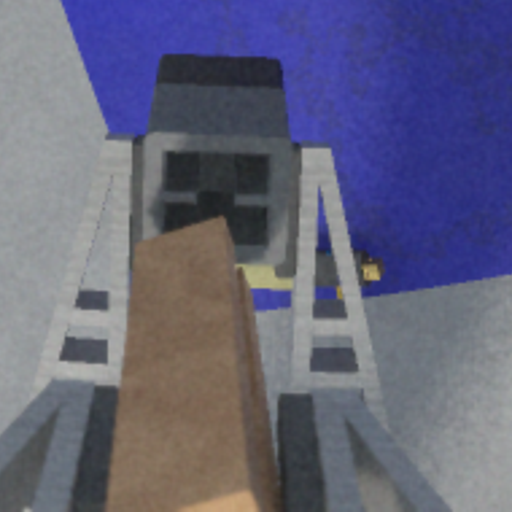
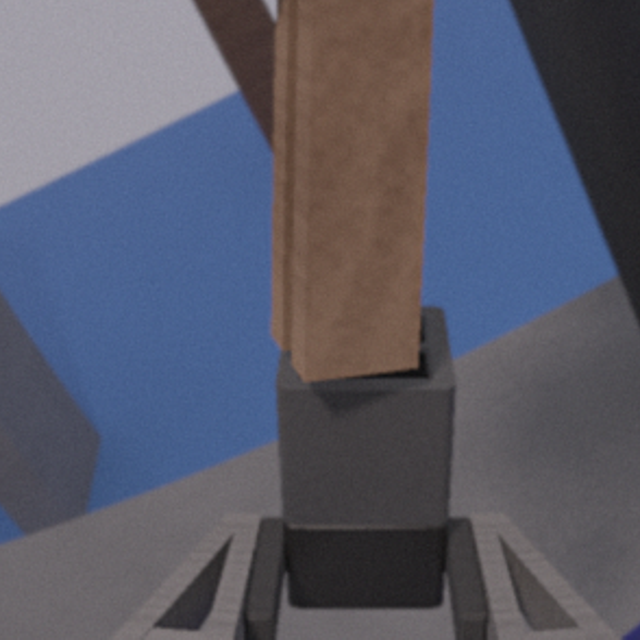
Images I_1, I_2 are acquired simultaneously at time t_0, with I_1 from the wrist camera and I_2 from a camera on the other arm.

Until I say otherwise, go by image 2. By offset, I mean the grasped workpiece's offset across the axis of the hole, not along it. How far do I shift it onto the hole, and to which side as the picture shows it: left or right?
2 mm to the right
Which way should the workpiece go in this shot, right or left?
It should go right.
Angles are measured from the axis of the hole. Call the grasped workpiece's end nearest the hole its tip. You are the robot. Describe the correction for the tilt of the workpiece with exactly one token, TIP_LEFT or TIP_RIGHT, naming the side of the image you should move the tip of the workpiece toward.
TIP_RIGHT
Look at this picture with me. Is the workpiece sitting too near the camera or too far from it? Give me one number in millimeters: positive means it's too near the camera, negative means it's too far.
+6 mm
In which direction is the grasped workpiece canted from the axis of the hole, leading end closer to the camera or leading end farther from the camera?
closer
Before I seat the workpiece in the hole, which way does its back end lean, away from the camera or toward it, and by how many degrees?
Away from the camera, by 6 degrees.
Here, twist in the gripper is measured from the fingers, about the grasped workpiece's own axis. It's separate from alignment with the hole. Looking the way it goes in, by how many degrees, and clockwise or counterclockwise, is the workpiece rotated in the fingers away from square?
It's rotated 21° counterclockwise away from square.
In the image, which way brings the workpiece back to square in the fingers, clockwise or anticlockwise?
clockwise
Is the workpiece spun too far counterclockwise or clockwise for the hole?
Counterclockwise
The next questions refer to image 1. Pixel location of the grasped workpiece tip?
(194, 268)
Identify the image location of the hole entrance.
(215, 201)
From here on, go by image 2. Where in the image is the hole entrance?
(365, 345)
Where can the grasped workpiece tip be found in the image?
(342, 351)
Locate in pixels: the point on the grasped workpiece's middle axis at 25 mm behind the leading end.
(351, 39)
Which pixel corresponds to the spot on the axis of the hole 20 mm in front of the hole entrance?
(365, 127)
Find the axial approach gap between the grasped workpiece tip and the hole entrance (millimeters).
3 mm
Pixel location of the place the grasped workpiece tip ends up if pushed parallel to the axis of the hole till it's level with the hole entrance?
(342, 383)
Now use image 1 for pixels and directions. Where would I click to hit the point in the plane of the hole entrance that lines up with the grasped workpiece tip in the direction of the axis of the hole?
(195, 254)
